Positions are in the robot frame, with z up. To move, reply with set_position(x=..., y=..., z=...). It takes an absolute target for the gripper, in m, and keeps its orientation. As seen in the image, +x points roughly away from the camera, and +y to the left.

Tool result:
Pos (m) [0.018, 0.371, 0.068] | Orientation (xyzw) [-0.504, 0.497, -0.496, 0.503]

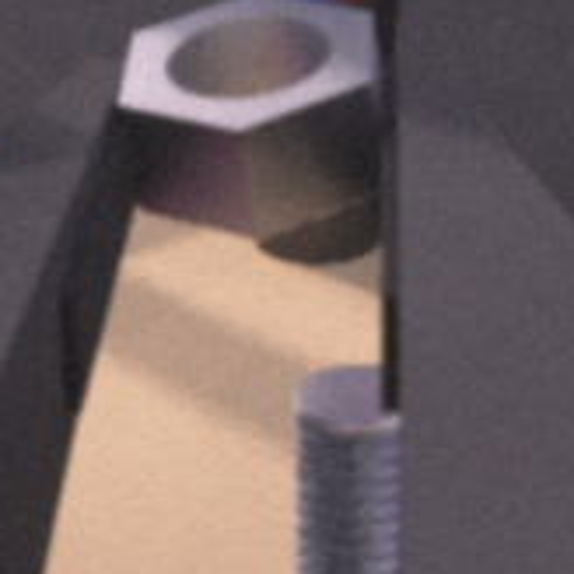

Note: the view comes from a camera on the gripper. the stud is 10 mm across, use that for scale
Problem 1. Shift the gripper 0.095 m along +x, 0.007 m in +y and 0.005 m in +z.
set_position(x=0.113, y=0.378, z=0.073)
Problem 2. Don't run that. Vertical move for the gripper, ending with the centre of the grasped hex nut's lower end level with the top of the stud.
set_position(x=0.018, y=0.371, z=0.047)
